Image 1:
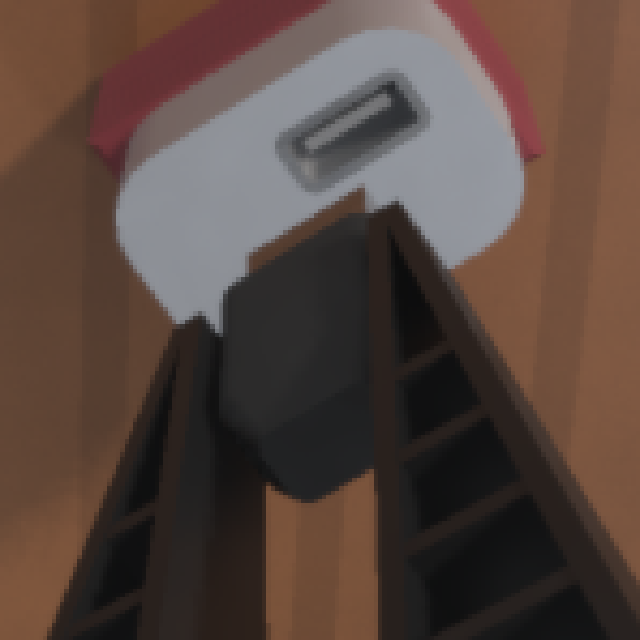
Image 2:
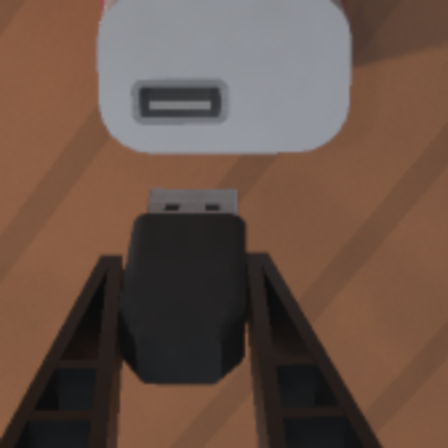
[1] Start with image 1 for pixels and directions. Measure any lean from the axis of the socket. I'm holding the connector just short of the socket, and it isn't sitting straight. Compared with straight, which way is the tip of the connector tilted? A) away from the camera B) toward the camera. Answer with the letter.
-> A

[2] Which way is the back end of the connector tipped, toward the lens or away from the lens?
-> Toward the lens

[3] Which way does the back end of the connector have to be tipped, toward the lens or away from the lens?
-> Away from the lens

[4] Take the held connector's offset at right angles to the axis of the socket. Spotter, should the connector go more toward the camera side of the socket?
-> No

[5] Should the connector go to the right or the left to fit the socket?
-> It should go to the right.

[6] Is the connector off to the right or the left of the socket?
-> It's off to the left.
